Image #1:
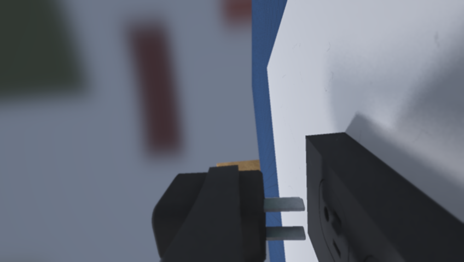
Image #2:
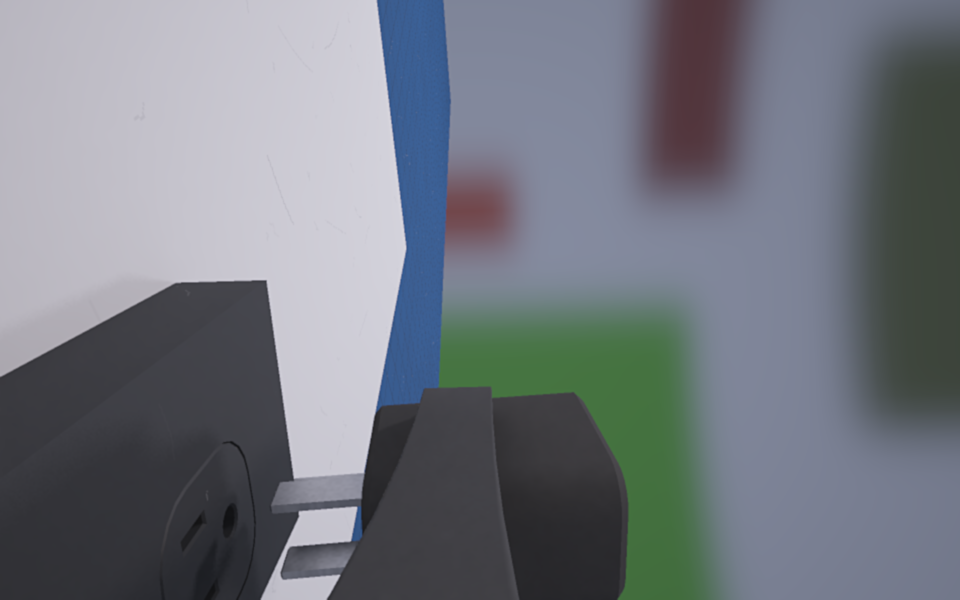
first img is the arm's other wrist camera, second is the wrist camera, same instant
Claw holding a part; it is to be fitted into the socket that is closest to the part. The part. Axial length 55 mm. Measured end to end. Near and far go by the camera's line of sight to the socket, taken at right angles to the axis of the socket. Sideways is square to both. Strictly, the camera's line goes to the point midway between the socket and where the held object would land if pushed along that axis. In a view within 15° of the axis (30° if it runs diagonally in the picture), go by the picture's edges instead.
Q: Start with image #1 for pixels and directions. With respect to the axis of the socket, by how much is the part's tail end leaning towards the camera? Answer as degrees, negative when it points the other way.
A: -5
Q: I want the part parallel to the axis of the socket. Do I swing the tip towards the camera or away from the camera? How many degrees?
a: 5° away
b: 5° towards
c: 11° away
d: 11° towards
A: a
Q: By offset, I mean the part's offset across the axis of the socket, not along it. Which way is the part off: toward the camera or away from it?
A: Away from the camera, 6.7 mm.
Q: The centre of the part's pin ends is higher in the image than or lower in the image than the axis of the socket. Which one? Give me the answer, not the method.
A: Higher
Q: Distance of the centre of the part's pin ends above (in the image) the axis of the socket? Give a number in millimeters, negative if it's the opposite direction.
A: 5.4
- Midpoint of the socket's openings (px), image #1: (331, 223)
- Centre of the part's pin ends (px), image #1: (302, 210)
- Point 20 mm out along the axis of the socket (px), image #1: (276, 227)
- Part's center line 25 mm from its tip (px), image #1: (240, 212)
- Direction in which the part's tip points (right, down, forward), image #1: [0.99, -0.07, -0.13]
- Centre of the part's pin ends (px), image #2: (286, 511)
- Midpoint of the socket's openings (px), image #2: (215, 545)
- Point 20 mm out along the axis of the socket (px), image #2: (340, 542)
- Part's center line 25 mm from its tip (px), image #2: (430, 499)
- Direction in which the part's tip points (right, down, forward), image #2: [-1.00, 0.06, -0.07]
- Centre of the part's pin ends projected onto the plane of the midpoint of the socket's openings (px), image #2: (237, 512)
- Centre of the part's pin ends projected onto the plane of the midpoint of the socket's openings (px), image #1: (324, 209)
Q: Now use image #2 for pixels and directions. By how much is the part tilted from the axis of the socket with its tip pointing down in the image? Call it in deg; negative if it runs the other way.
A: 3
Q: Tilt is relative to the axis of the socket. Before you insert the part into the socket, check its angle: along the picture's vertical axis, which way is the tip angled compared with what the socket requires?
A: Down
